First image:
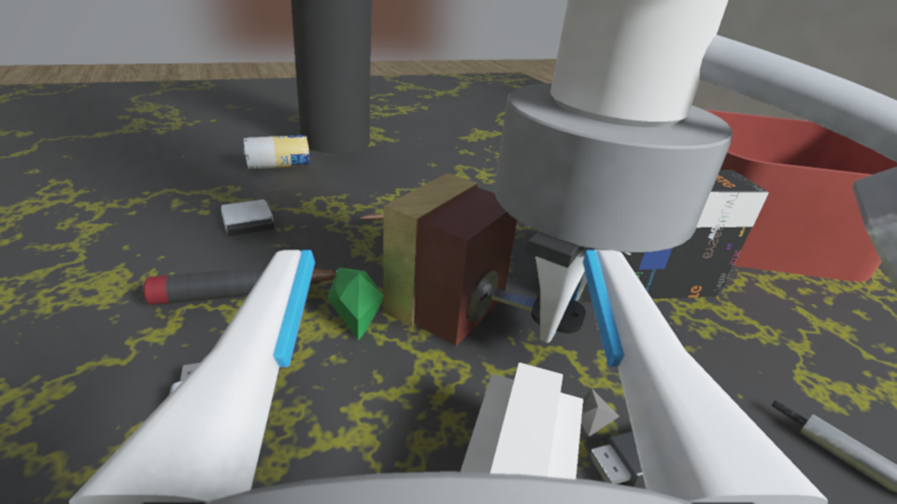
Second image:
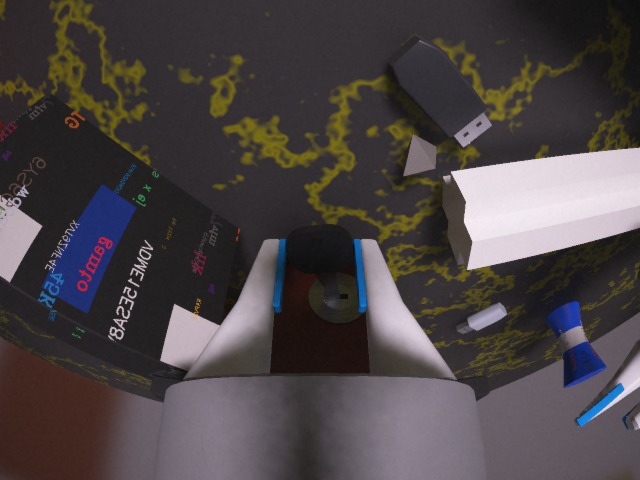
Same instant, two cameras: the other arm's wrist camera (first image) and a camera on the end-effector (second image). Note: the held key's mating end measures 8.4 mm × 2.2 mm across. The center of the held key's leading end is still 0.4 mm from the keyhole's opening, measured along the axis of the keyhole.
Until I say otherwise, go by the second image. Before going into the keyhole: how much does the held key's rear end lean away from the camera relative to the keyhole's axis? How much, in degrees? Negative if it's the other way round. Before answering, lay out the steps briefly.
Tip at x=332, y=299
30 mm back along its center line: x=322, y=261
If it were straight, that would be at x=337, y=260
The difference has a component of 1.8 px closer to the camera
At about 1.97 px/mm, that's 1.8 / 1.97 = 0.9 mm
Its rear end leans asin(0.9 / 30) = 2° that way, so its tip points farther from the camera
Answer: -2

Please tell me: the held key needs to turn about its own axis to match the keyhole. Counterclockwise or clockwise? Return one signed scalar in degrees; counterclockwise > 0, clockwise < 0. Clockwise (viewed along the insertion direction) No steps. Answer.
1

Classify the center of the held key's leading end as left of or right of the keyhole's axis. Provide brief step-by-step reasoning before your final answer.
Tip at x=332, y=299, keyhole at x=338, y=296
Gap along the axis ≈ 0.4 mm
Pushed straight in, it lands at x=332, y=300
Its miss has a component of 5.9 px left
Scale that way ≈ 2.09 px/mm
Offset = 5.9 / 2.09 = 2.8 mm
Answer: Left

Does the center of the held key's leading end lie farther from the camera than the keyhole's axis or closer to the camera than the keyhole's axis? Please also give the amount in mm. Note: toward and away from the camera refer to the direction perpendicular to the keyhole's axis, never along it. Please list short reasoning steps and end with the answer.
The second image: tip at x=332, y=299, keyhole at x=338, y=296
The first image: tip at x=488, y=291, keyhole at x=484, y=296
Let g be the gap along the axis, d the offset away from the second image's camera, and s the offset to the right in the second image
s ≈ -2.8 mm
In the second image it looks -1.9 mm out along the axis: 0.53 g + 0.85 d + 0.01 s = -1.9
In the first image it looks 0.8 mm out along the axis: 0.94 g + 0.17 d - 0.3 s = 0.8
Solving: g = 0.4 mm, d = -2.5 mm
Answer: 2.5 mm closer

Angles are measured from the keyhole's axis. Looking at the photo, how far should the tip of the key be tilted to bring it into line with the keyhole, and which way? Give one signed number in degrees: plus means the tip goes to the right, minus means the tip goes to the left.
-11°

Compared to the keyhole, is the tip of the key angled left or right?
Right.
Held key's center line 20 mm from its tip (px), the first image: x=525, y=302
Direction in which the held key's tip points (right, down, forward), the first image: [-0.92, -0.27, 0.29]
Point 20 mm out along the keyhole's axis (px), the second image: x=342, y=272
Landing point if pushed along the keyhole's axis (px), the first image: x=487, y=290

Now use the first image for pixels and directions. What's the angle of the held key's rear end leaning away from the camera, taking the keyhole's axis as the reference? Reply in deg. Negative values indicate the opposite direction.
9

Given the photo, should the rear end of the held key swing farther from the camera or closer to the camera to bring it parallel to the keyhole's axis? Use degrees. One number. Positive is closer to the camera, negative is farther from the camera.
9
